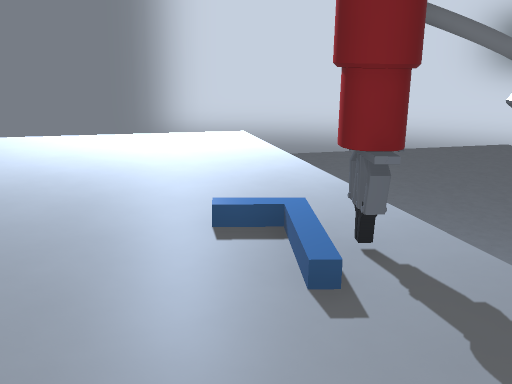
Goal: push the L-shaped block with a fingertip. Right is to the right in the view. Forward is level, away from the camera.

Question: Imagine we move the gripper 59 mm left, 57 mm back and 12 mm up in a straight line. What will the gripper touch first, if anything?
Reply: The L-shaped block
